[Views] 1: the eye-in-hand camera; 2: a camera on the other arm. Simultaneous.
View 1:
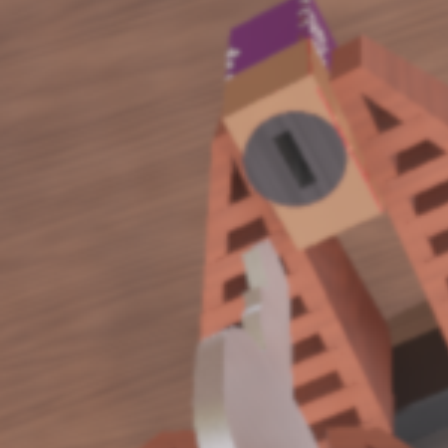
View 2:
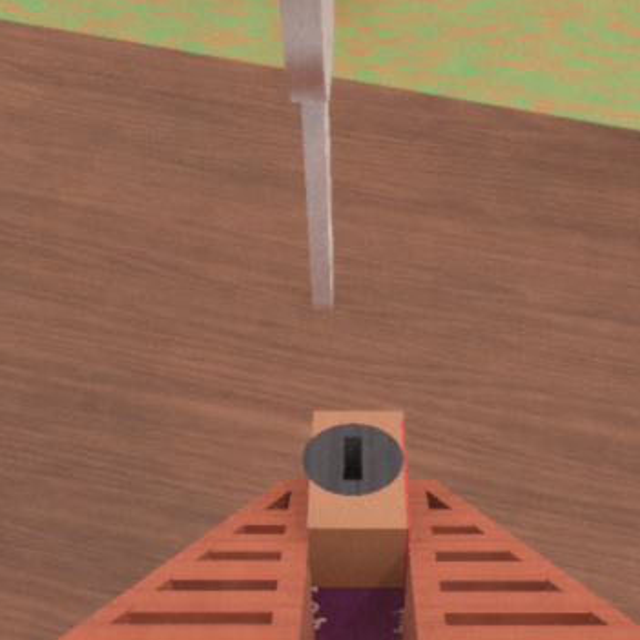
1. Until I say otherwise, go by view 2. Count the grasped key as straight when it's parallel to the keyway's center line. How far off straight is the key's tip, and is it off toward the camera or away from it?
2.6°, away from the camera
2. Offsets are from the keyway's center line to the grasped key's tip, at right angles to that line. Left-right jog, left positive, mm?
-3.2 mm
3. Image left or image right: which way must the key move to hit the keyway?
Image right
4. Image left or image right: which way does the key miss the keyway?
Image left
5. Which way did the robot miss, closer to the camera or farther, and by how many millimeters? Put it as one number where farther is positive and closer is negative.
+1.8 mm
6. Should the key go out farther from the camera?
No
